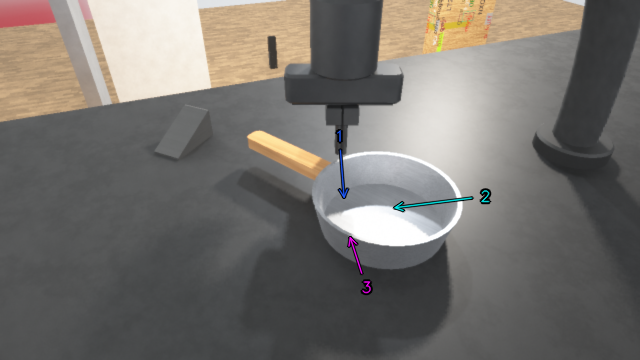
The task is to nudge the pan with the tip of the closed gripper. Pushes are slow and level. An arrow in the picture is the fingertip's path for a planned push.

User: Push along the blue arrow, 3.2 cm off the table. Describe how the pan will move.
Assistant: It slides, and turns counterclockwise by about 35° (seen from above).
